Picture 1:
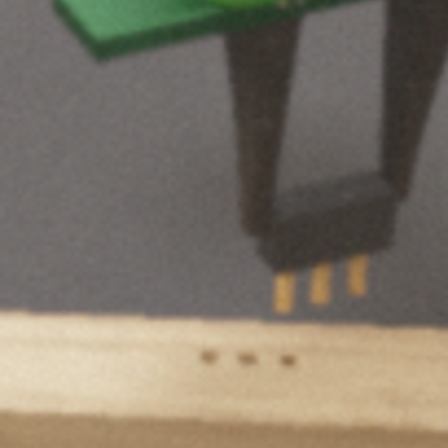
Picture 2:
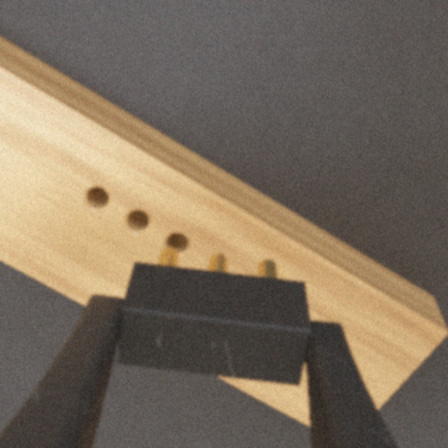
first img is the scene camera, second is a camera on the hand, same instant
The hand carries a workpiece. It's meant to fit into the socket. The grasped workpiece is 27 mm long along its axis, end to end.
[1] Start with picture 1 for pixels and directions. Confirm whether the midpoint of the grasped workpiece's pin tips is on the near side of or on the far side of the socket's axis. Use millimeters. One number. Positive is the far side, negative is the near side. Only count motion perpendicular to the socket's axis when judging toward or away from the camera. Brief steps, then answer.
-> Picture 1: leading end at (319,299), socket at (248,357)
Picture 2: leading end at (218,262), socket at (137,221)
Let g be the gap along the axis, d the offset away from picture 1's camera, and s the offset to the right in picture 1
s ≈ 12.8 mm
In picture 1 it looks 13.2 mm out along the axis: 0.77 g + 0.63 d - 0.01 s = 13.2
In picture 2 it looks 2.2 mm out along the axis: 0.4 g - 0.87 d + 0.28 s = 2.2
Solving: g = 11.6 mm, d = 6.9 mm
Answer: 6.9
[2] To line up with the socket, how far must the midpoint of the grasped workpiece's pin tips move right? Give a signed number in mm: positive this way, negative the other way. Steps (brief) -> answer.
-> Leading end at (319,299), socket at (248,357)
Gap along the axis ≈ 11.5 mm
Pushed straight in, it lands at (315,342)
Its miss has a component of 64.9 px right
Scale that way ≈ 5.06 px/mm
Offset = 64.9 / 5.06 = 12.8 mm
Answer: -12.8
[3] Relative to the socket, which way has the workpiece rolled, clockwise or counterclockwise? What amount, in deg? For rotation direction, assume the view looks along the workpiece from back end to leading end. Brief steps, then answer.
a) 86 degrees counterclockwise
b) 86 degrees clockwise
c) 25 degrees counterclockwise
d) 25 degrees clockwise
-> Across its leading end, its midline runs from (276,309) to (361,288)
Matched to the socket, that would run from (271,297) to (367,300)
So it's rolled about 25° counterclockwise
Answer: c
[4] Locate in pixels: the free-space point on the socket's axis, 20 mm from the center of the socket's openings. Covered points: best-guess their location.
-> (254,281)
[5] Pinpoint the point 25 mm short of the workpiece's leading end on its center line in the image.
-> (328,200)
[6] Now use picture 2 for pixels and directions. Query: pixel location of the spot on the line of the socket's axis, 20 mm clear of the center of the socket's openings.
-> (122,272)
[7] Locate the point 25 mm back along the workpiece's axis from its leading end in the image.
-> (212,341)
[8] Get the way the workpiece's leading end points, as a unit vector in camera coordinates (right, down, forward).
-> [0.08, -0.52, 0.85]
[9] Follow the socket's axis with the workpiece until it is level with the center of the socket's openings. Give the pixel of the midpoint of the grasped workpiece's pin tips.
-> (220,233)
